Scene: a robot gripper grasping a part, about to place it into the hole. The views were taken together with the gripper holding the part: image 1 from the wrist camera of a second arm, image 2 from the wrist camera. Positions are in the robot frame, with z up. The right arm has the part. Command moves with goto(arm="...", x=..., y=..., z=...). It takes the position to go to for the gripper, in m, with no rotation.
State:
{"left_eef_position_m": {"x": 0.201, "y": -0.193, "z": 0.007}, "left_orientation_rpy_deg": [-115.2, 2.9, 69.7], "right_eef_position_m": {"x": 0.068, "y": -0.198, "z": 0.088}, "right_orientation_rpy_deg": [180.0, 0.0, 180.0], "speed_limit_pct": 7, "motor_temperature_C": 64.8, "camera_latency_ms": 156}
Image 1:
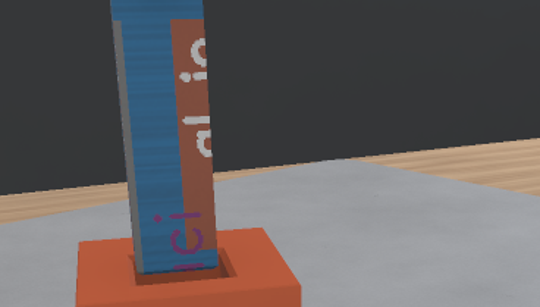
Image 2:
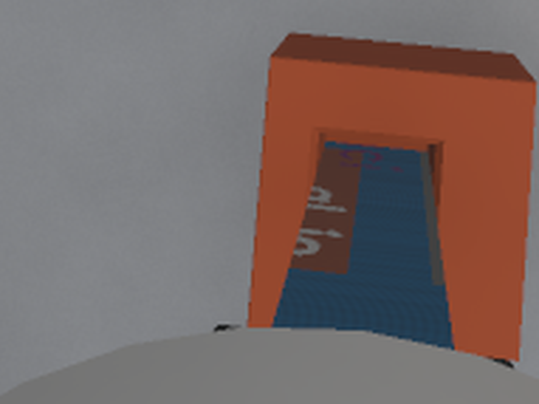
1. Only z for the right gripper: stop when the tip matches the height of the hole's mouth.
goto(arm="right", x=0.068, y=-0.198, z=0.087)
